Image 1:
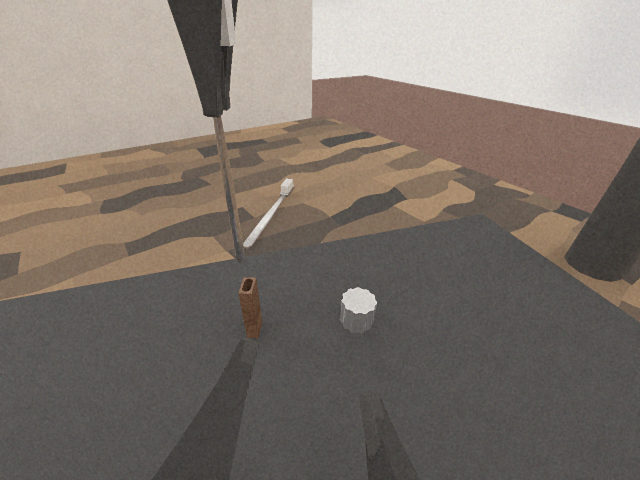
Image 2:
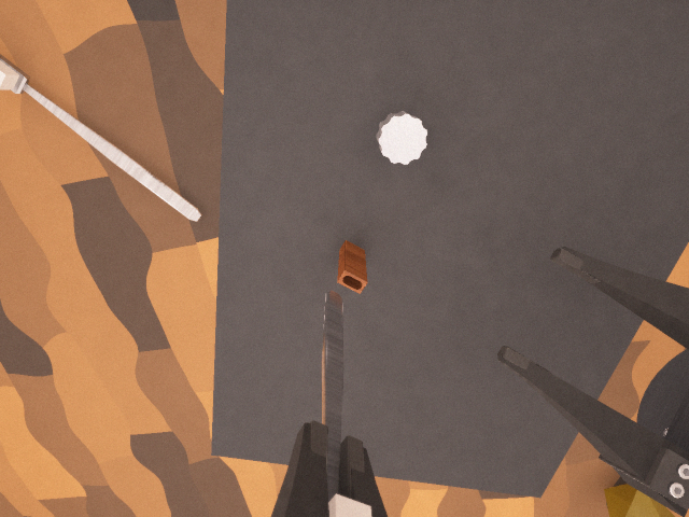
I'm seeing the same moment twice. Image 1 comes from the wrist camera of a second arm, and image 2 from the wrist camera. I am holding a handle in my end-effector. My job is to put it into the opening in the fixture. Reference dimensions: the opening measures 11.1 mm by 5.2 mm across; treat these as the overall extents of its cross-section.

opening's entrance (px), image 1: [247, 284]
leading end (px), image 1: [241, 260]
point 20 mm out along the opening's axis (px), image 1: [243, 259]
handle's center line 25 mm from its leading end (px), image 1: [235, 227]
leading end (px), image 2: [334, 293]
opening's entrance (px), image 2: [352, 282]
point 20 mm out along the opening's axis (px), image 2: [352, 302]
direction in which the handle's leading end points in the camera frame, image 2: [-0.01, -0.42, 0.91]
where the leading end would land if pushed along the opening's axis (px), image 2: [335, 281]
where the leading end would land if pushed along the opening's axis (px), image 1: [243, 275]
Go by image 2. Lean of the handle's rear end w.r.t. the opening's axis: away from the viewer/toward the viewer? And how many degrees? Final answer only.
0.2° away
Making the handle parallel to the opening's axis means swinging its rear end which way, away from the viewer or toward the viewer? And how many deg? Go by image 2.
0.2° toward
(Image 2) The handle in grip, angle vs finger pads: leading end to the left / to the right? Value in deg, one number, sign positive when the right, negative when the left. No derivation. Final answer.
-1.6
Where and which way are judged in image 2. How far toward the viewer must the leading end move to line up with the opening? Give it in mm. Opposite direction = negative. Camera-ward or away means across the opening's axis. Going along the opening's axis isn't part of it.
0
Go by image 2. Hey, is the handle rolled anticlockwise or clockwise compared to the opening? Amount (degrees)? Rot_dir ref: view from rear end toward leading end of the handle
0.0°
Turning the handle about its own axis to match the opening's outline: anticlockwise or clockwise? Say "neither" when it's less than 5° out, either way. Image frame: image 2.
neither
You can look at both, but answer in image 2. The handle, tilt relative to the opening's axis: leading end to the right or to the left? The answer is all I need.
left
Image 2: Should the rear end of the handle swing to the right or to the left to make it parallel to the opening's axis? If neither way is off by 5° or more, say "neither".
neither
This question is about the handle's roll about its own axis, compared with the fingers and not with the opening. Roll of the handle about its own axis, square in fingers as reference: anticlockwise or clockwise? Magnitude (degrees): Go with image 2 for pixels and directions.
0.0°
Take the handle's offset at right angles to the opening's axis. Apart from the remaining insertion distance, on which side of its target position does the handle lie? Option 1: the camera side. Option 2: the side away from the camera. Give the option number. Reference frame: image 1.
2
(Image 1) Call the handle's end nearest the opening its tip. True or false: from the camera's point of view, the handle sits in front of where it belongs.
False
